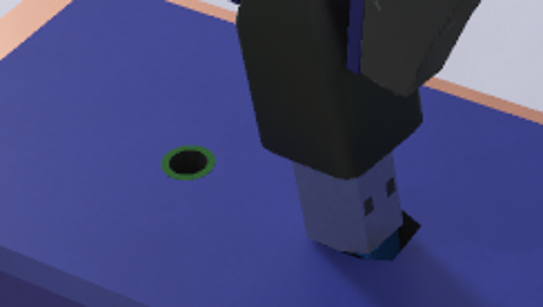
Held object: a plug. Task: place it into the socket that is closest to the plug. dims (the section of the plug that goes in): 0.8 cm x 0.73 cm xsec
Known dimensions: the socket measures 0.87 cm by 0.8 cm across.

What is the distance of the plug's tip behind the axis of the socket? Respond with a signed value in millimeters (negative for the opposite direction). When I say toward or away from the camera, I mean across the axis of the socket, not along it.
0
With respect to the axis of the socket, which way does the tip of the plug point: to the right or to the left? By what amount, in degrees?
6° right
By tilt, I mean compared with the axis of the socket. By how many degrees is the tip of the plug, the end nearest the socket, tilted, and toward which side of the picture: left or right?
6° to the right
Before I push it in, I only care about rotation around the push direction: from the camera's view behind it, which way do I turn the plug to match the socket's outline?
Counterclockwise
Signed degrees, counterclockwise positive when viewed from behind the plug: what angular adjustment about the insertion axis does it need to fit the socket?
+8
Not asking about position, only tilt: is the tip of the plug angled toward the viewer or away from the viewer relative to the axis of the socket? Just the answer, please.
toward
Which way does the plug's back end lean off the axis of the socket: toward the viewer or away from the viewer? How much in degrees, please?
3° away
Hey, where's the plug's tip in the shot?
x=359, y=229
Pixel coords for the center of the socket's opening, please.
x=373, y=230
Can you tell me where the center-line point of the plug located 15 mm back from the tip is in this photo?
x=338, y=109
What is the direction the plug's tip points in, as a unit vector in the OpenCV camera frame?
[0.11, 0.74, 0.66]
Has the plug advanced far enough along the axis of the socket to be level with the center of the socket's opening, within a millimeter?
yes
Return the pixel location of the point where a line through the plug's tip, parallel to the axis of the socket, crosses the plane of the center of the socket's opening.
x=359, y=233
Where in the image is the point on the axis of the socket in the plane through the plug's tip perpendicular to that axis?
x=373, y=226
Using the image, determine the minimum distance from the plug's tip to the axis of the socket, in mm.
2
